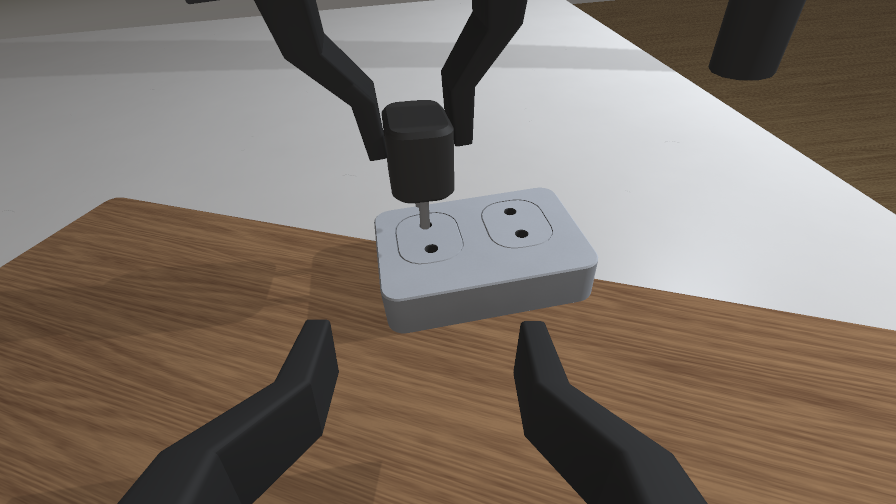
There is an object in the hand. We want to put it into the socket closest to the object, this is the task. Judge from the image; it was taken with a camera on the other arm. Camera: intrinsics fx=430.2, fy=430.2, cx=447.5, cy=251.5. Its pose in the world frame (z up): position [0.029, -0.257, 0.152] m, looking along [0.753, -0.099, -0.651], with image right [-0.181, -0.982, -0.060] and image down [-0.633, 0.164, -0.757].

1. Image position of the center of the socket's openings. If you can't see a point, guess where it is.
(428, 236)
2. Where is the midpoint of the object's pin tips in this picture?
(422, 216)
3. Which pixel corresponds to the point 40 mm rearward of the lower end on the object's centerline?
(416, 133)
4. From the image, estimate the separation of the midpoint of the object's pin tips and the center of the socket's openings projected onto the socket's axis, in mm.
13.0 mm
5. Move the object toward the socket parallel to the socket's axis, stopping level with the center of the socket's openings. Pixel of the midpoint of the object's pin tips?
(425, 238)
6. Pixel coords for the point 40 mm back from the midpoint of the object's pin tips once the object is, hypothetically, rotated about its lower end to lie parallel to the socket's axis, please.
(412, 136)
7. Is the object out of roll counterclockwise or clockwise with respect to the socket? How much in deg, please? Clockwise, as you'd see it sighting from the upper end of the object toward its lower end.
0°
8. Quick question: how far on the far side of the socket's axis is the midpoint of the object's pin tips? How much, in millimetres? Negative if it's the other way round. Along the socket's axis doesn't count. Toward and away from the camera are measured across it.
-1.0
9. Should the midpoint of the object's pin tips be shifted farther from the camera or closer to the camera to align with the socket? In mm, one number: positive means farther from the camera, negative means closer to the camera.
1.0
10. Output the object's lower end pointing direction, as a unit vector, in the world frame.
[-0.05, 0.05, -1.00]
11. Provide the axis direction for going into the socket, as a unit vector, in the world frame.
[0.00, 0.00, -1.00]
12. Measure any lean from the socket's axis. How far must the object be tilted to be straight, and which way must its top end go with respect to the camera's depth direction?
3 degrees, top end toward the camera
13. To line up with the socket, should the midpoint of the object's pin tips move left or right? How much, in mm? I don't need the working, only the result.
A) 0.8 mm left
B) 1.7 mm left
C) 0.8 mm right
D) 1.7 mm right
D
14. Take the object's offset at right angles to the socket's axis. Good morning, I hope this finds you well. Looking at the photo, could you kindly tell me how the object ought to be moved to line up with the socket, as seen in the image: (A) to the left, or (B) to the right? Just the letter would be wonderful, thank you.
B
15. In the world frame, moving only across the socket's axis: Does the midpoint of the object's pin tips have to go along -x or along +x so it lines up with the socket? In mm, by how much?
+x, 0.9 mm
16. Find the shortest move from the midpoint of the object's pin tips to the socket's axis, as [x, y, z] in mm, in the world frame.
[0.9, -1.7, 0.0]
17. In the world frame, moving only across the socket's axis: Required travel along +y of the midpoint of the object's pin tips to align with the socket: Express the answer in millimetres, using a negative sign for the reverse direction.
-1.7
